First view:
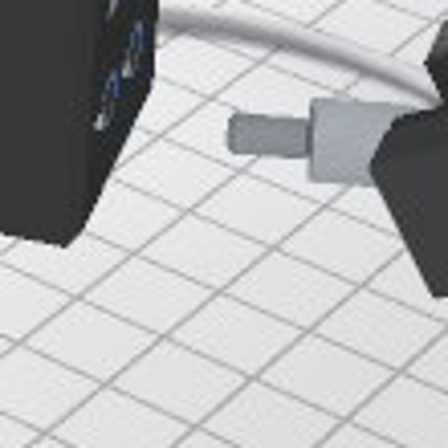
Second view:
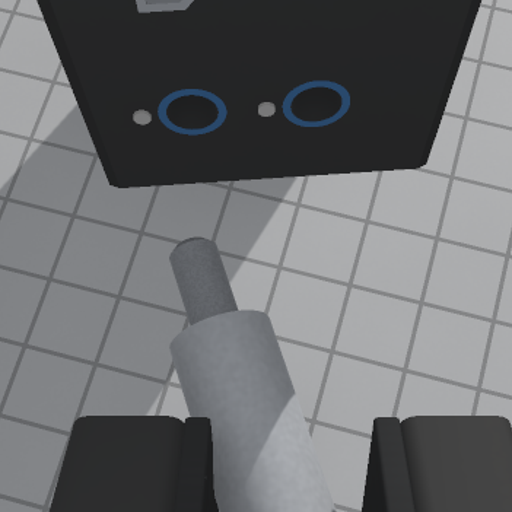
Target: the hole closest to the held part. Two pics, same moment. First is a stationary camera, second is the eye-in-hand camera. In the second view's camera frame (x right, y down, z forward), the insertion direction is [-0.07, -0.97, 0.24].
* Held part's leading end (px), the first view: (227, 132)
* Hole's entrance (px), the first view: (108, 100)
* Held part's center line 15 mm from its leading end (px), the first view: (341, 141)
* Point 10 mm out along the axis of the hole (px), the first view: (181, 114)
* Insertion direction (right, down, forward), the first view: [-0.93, -0.14, 0.33]
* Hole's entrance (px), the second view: (192, 112)
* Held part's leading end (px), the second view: (191, 246)
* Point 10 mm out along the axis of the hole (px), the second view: (196, 189)
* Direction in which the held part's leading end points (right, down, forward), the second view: [-0.31, -0.93, 0.22]
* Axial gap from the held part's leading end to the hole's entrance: 16.6 mm
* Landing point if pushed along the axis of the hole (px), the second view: (184, 117)
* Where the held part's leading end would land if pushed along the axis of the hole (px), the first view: (106, 108)
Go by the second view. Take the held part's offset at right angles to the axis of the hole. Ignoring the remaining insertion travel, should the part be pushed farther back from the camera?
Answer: No.
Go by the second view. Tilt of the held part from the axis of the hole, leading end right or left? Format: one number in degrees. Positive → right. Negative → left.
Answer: -14
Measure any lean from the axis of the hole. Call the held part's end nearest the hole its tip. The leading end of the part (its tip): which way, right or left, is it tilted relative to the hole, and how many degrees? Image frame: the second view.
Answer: Left, 14°
